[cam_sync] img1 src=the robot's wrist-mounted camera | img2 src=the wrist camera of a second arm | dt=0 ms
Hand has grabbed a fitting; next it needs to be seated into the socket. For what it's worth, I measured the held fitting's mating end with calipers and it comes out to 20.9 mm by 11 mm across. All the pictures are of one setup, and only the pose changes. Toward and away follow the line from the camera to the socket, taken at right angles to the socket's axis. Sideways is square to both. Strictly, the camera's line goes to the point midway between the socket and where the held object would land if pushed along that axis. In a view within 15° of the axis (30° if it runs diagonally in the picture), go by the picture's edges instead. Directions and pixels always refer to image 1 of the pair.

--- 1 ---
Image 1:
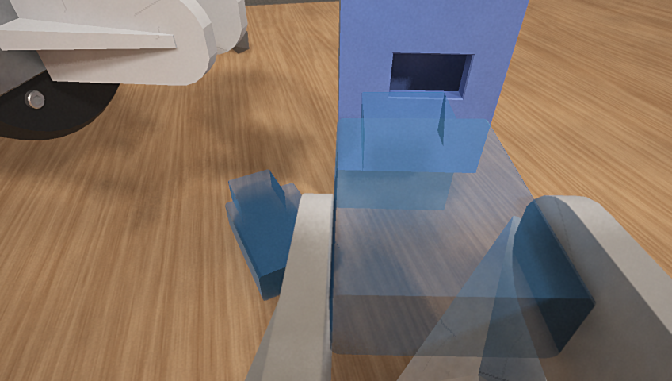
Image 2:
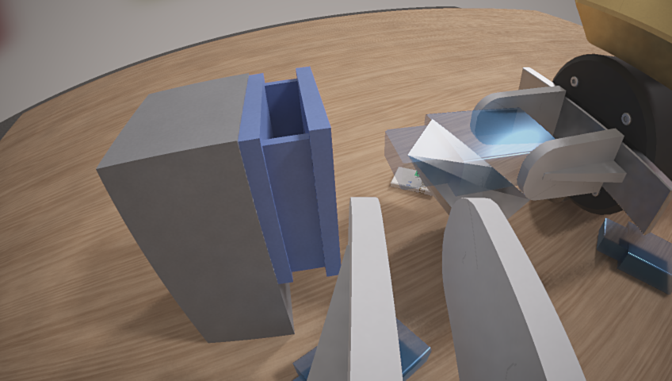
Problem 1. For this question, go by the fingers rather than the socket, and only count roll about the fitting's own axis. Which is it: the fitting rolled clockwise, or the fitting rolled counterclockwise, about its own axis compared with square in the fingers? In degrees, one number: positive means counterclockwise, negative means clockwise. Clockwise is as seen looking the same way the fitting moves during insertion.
0
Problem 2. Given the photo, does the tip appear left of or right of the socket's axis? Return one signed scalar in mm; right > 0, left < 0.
-10.4
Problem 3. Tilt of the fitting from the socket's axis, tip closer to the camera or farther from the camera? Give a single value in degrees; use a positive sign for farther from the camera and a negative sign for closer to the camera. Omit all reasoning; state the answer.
0
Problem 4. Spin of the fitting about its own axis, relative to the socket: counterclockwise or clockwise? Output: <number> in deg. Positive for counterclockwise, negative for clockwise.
1
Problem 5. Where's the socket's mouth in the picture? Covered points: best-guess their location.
x=429, y=77
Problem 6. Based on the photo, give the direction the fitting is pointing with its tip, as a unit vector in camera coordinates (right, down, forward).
[0.02, -0.63, 0.77]

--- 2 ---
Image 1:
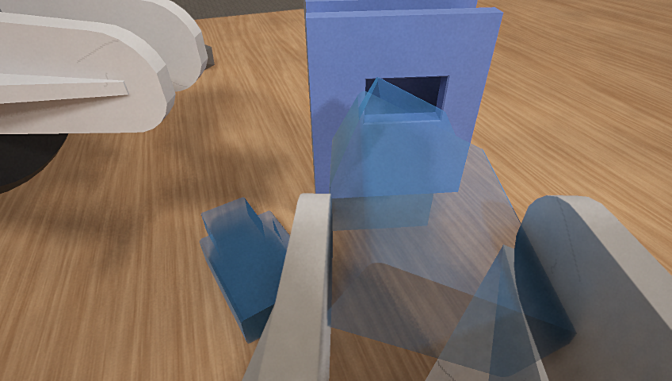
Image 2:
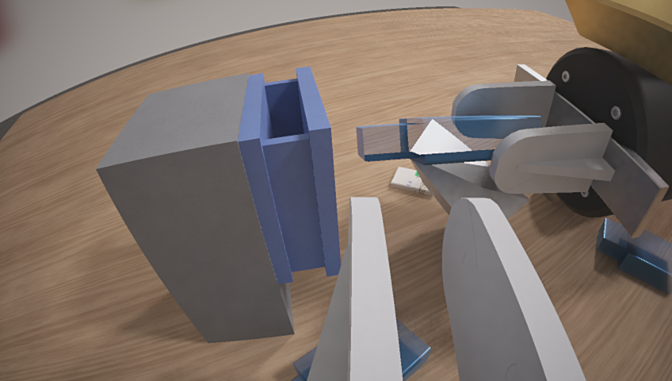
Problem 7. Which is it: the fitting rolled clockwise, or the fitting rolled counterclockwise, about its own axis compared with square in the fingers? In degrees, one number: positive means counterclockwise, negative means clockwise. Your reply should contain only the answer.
-27
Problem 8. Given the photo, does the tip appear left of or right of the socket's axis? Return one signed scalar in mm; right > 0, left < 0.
-2.2
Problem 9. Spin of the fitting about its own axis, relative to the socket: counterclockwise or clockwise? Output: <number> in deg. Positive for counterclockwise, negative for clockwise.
-27
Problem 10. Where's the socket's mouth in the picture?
x=404, y=101
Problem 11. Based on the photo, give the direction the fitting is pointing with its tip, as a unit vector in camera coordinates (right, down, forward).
[0.02, -0.63, 0.77]

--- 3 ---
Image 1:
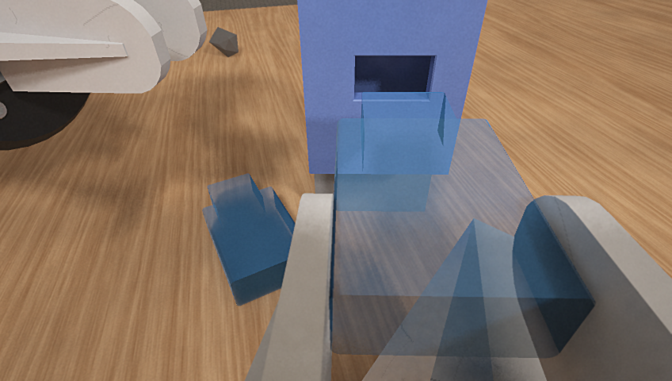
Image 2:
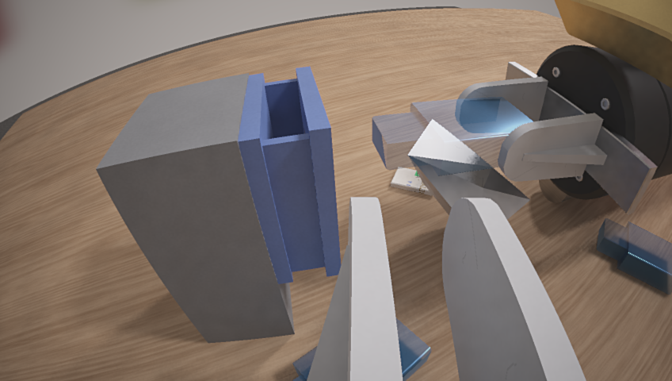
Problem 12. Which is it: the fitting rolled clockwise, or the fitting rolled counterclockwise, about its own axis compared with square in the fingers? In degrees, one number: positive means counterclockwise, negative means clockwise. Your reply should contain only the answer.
0
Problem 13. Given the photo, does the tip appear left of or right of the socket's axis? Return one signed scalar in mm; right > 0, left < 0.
0.0
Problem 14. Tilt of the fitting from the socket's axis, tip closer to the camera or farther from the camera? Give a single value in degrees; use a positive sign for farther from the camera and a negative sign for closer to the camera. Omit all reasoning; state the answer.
0
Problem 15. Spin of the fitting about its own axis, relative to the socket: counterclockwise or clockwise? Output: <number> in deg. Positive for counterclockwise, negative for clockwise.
0
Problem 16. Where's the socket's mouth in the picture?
x=393, y=79
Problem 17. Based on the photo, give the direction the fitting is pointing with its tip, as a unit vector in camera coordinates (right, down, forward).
[0.02, -0.63, 0.77]

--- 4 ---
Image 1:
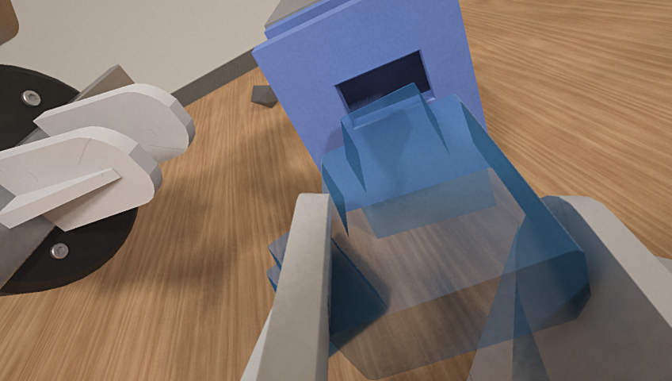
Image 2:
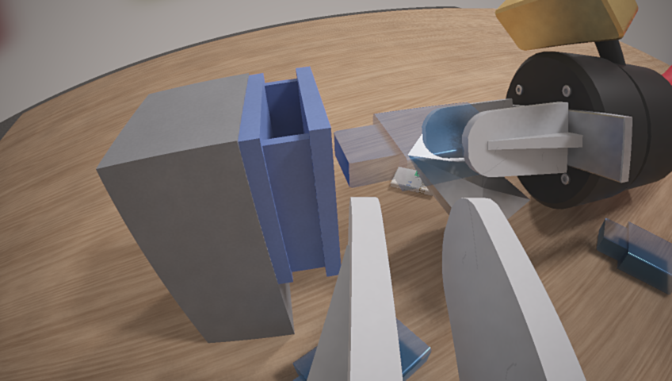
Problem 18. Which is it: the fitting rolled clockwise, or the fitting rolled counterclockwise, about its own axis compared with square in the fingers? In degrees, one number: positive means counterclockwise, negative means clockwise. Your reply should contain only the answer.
27
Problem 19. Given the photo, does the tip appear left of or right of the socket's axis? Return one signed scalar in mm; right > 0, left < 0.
-1.2
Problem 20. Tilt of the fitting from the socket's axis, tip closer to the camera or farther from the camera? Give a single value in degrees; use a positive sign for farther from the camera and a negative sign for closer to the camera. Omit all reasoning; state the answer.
1
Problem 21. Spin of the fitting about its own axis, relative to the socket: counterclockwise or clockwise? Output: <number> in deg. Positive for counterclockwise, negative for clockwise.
3
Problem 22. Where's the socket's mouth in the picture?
x=384, y=92
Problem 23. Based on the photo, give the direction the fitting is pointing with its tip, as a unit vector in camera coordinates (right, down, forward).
[-0.06, -0.60, 0.80]

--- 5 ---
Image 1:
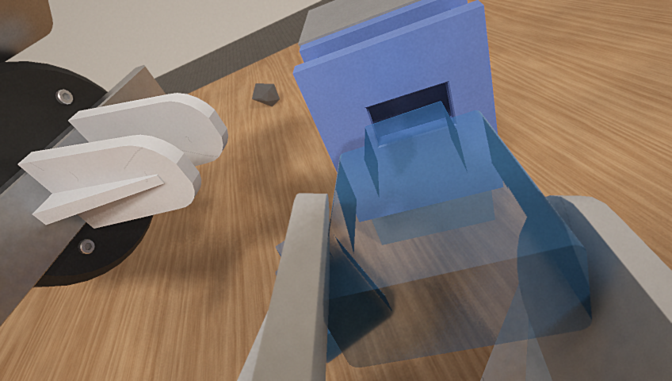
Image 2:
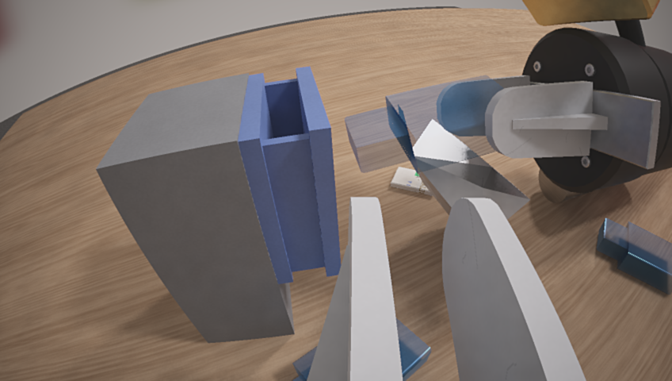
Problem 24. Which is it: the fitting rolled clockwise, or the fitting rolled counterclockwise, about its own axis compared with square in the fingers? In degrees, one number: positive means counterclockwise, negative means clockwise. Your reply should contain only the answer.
21
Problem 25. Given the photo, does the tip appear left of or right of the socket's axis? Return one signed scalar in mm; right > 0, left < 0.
-2.0
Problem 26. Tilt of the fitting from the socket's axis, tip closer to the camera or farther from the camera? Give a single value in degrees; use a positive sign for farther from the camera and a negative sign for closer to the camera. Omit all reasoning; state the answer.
9
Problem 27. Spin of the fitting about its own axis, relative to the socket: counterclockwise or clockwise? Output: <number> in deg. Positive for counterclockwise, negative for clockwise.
2
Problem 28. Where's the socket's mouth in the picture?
x=411, y=116
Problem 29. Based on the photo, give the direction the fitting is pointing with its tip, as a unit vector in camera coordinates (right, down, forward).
[0.08, -0.52, 0.85]

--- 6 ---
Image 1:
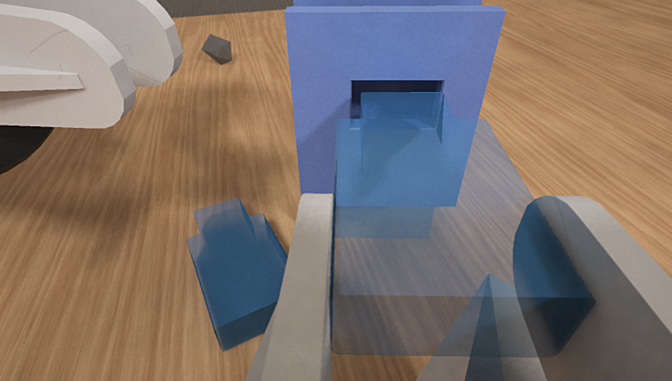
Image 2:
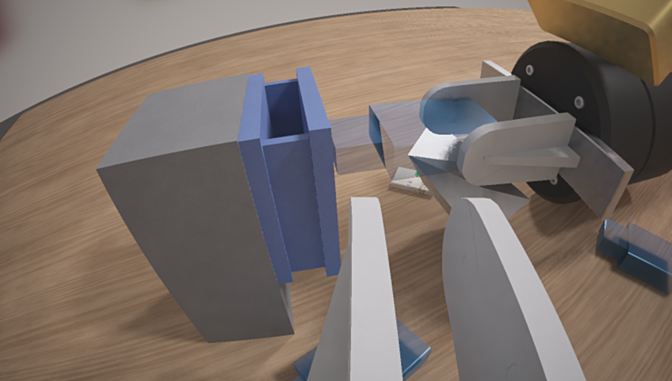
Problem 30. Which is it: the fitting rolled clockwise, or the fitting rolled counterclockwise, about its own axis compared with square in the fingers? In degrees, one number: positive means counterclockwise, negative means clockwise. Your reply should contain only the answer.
0
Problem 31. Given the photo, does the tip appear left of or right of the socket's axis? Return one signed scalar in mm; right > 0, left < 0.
0.9
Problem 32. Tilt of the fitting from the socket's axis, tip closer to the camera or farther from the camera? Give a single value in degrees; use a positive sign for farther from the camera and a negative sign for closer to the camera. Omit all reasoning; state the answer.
0
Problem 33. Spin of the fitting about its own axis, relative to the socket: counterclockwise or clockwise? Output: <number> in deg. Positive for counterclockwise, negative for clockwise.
0
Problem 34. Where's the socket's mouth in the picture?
x=394, y=106
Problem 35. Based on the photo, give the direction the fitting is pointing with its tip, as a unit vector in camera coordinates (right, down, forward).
[0.02, -0.63, 0.78]
